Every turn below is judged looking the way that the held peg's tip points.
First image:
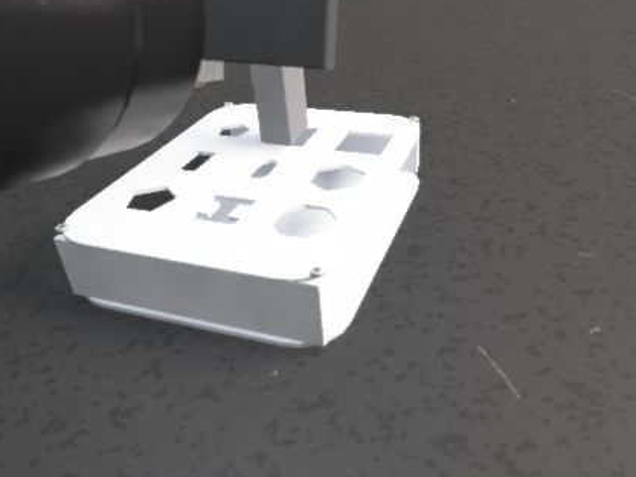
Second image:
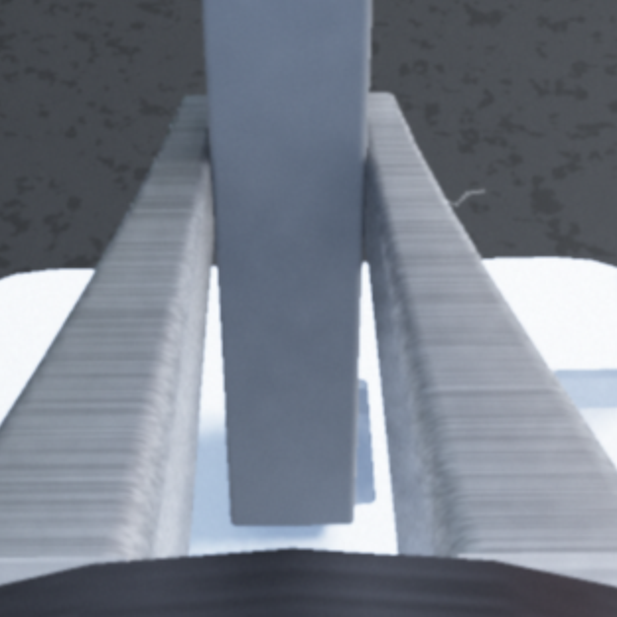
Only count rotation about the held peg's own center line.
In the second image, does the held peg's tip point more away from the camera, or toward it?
away
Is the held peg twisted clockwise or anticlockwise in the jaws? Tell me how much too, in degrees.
0 degrees
